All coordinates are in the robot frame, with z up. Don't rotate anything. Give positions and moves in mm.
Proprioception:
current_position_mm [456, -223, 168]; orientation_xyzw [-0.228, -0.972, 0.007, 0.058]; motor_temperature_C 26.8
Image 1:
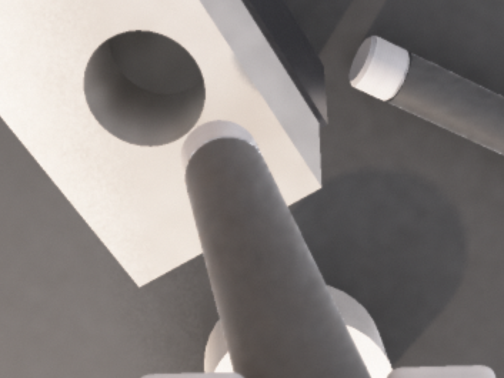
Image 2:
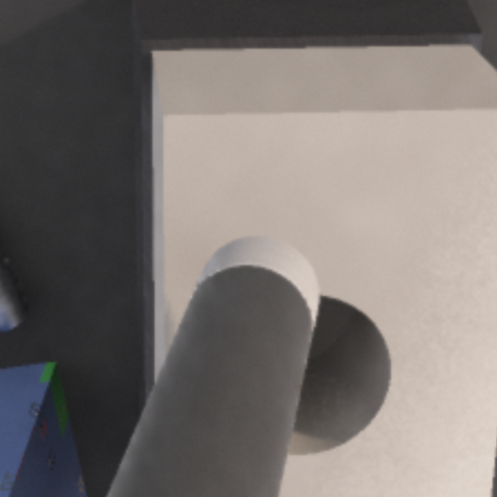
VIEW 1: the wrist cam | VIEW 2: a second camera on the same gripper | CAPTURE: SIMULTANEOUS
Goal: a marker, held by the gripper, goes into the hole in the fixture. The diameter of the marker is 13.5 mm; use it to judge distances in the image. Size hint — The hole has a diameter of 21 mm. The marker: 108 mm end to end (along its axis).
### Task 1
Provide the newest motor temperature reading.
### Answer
26.8 C
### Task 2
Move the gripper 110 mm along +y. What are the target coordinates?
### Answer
[456, -113, 168]
